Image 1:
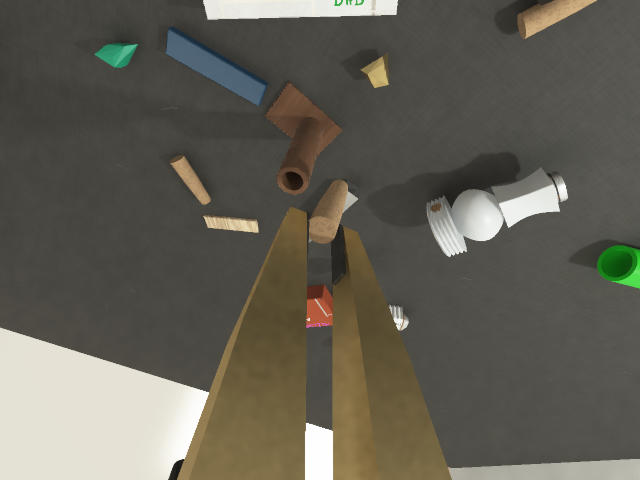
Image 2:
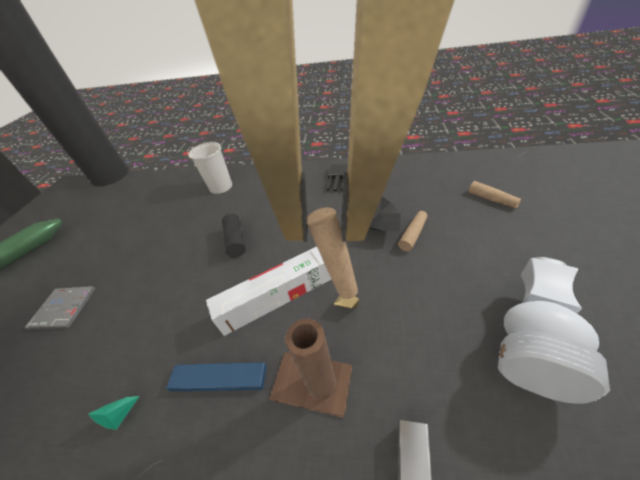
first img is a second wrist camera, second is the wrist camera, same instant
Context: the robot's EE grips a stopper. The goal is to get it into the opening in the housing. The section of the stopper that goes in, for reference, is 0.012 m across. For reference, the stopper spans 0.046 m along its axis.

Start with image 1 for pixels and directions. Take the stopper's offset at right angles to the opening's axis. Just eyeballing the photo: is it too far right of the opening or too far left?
It's too far right.

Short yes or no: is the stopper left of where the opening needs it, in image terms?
No

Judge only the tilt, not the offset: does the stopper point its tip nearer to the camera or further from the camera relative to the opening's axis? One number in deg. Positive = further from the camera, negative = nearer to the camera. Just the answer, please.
11

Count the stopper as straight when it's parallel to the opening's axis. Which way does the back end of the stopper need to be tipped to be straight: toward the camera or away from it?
The back end needs to be tipped away from the camera.

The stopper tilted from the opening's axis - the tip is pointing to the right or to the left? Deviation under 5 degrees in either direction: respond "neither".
Right

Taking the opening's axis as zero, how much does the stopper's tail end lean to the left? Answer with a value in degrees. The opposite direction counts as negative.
8

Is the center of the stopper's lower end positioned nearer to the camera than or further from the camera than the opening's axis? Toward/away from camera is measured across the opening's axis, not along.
Nearer

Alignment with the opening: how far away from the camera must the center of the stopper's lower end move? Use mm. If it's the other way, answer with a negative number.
11
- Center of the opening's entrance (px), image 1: (292, 181)
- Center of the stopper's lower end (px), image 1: (339, 188)
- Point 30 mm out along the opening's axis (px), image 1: (280, 214)
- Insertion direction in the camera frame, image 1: [0.13, -0.70, 0.70]
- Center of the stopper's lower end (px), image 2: (348, 291)
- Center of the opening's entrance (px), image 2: (304, 336)
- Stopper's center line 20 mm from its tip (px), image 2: (337, 262)
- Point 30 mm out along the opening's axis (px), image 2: (292, 302)
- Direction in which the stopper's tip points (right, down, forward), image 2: [0.29, 0.78, 0.56]
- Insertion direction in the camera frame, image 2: [0.12, 0.70, 0.70]
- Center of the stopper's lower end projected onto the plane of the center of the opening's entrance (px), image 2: (349, 302)
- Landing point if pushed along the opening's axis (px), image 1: (340, 177)

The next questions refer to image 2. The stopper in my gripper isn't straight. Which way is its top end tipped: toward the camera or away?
Away from the camera.

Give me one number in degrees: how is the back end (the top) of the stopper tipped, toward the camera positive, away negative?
-11°

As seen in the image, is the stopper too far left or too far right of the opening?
Too far right

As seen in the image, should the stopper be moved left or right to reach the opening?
Left
